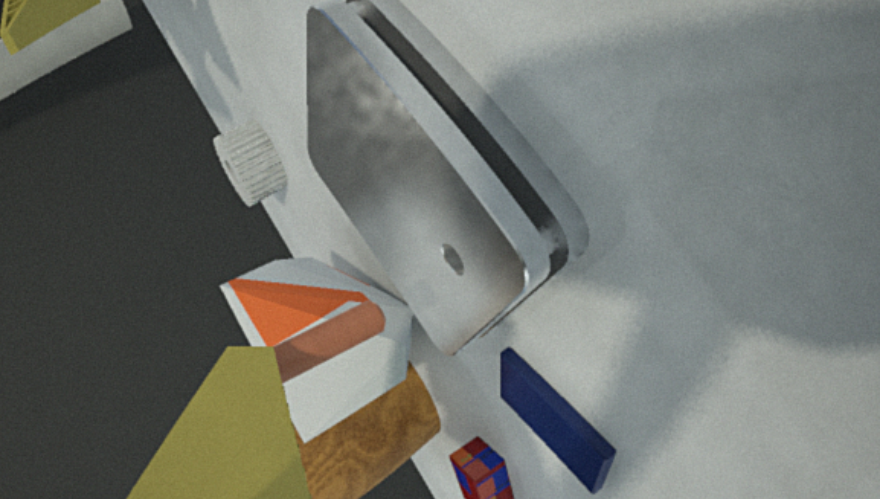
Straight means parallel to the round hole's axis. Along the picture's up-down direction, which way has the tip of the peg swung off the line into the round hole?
Downward

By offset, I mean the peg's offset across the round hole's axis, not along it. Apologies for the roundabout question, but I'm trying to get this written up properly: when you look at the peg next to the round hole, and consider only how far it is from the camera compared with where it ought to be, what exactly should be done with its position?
Move it farther from the camera

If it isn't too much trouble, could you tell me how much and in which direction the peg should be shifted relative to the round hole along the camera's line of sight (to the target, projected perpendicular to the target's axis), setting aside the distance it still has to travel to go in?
2 mm away from the camera

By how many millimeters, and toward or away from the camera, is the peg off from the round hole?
2 mm toward the camera.

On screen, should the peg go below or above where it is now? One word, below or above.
above

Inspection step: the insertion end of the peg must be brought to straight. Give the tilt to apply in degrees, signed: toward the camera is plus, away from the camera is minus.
7.2°

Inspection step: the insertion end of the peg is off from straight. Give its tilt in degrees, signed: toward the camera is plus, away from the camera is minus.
-7.2°
